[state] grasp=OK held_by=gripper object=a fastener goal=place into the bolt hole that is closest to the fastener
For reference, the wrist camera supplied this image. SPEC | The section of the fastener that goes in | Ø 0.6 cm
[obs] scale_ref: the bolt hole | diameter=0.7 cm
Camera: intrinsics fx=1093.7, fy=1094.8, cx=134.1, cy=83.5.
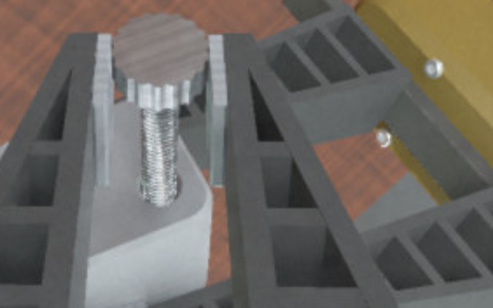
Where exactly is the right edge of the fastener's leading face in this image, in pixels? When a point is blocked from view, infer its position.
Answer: [176, 192]
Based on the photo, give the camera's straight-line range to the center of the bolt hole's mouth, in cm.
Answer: 19.1 cm
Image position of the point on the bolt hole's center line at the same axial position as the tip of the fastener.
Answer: [159, 175]
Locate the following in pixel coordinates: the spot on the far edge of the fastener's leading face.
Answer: [159, 178]
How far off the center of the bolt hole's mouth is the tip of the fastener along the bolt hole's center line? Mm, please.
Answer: 3 mm
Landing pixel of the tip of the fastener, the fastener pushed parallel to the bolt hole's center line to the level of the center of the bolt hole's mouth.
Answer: [159, 201]
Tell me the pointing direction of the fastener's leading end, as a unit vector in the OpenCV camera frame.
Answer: [0.01, 0.63, 0.77]
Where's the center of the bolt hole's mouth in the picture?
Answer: [159, 185]
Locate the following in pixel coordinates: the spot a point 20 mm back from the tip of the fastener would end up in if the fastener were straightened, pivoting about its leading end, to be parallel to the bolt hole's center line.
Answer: [159, 122]
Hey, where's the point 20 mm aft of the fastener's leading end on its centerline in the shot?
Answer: [159, 120]
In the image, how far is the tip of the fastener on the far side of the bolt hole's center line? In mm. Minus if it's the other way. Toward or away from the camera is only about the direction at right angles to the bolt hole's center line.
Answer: -3
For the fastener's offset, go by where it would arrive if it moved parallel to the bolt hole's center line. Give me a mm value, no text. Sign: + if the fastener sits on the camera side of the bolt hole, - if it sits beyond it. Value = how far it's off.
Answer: 3
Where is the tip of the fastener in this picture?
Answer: [159, 192]
